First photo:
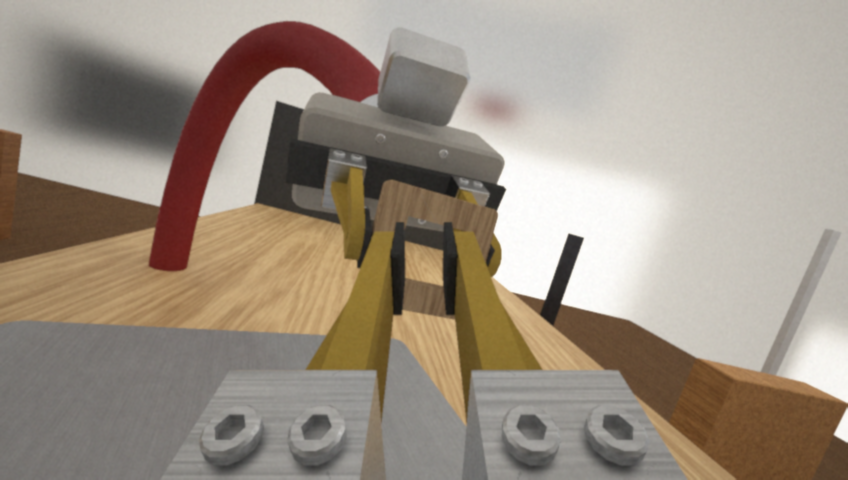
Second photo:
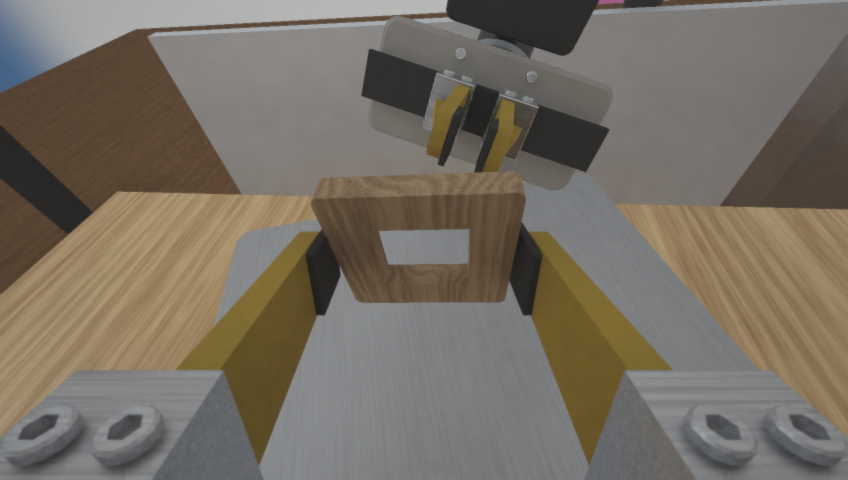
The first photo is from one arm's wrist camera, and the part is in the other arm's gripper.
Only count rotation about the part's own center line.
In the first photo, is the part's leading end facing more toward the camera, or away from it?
Toward
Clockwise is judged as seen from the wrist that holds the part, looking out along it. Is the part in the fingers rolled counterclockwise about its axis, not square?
Yes
